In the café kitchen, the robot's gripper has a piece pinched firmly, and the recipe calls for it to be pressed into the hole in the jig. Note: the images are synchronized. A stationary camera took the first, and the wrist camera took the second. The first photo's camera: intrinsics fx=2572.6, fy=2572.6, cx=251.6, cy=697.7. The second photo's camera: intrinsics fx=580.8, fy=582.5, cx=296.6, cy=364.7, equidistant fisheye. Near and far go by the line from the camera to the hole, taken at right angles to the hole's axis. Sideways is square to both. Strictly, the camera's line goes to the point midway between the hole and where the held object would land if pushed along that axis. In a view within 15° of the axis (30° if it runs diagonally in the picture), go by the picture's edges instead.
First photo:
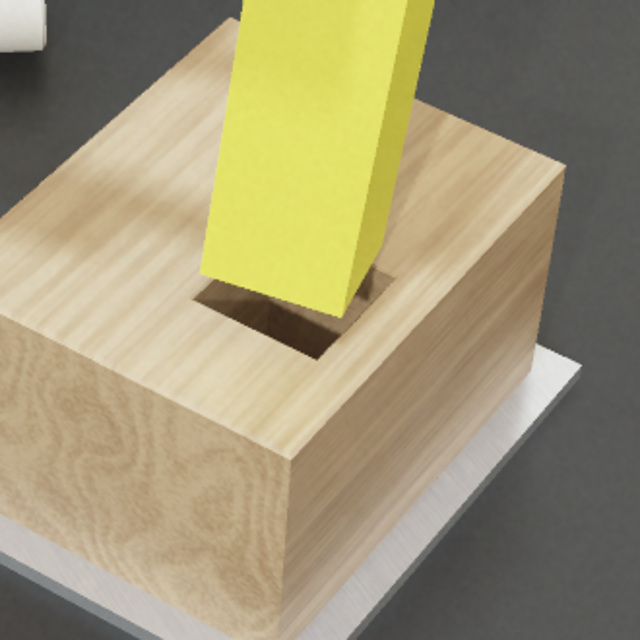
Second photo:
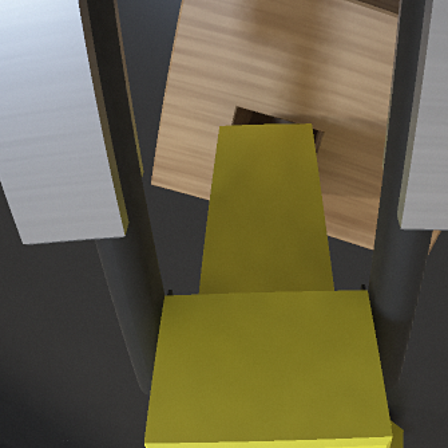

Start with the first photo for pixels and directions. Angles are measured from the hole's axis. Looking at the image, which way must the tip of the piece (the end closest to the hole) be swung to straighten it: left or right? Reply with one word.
right
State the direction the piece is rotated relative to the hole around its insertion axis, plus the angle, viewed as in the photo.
counterclockwise, 15°
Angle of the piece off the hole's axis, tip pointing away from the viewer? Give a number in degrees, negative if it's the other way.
-9
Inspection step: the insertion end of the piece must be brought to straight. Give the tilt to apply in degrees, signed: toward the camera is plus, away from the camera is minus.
-9°
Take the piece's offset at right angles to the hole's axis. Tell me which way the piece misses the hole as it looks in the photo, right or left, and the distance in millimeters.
Left, 0.9 millimeters
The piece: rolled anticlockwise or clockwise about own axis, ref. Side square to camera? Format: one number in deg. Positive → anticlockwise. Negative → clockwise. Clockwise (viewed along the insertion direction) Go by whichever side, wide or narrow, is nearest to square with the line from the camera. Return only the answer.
-12
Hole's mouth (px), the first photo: (294, 287)
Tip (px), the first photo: (292, 259)
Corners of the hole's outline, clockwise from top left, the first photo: (192, 298), (273, 219), (395, 276), (316, 358)
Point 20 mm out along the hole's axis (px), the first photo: (300, 210)
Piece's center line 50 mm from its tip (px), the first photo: (334, 35)
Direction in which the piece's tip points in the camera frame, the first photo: [-0.15, 0.73, 0.67]
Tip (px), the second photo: (266, 163)
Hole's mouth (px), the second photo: (269, 156)
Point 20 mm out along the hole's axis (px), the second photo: (258, 184)
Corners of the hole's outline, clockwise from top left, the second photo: (237, 107), (323, 132), (299, 203), (219, 179)
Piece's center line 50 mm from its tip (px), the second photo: (267, 258)
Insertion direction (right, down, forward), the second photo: [0.13, -0.73, 0.67]
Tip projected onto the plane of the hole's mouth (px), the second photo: (270, 154)
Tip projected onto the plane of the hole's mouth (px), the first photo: (290, 285)
